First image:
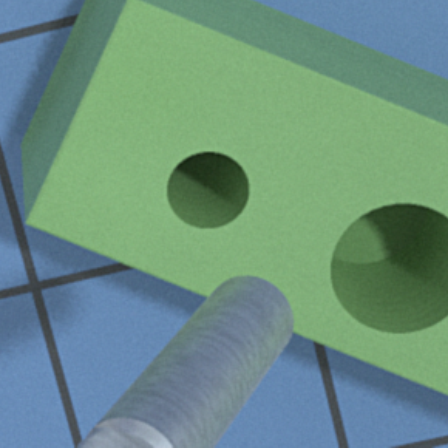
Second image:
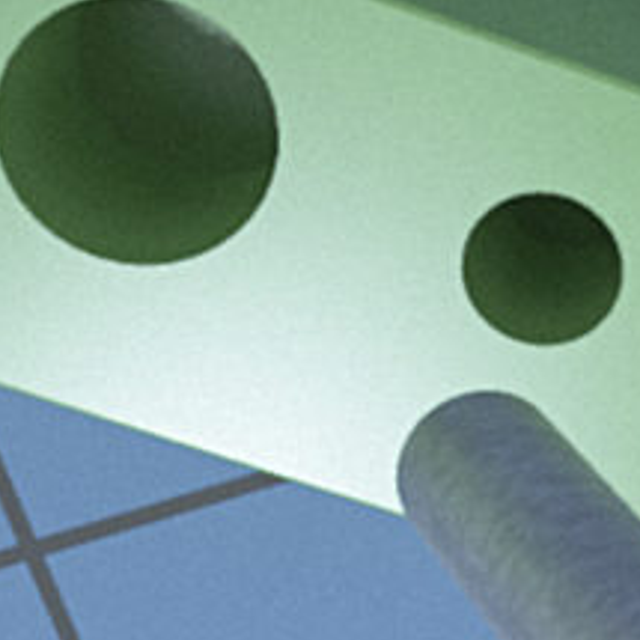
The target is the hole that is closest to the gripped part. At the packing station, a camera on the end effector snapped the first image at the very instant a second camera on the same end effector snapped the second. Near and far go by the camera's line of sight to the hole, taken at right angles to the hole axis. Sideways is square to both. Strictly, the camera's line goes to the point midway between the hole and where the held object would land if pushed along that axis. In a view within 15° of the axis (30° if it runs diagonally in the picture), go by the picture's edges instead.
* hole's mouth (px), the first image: (208, 190)
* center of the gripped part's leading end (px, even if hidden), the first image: (252, 314)
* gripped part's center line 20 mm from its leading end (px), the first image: (209, 369)
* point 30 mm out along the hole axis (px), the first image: (235, 267)
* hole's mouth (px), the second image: (542, 269)
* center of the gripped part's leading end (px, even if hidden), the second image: (474, 464)
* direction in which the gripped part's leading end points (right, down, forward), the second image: [-0.45, -0.32, 0.83]
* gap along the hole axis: 45.3 mm
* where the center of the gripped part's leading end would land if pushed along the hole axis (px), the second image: (541, 269)
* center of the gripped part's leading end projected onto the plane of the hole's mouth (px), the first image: (208, 190)
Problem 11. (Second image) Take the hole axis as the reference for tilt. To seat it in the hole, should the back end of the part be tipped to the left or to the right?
left
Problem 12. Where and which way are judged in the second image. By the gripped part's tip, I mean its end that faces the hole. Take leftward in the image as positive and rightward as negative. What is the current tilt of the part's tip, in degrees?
22°
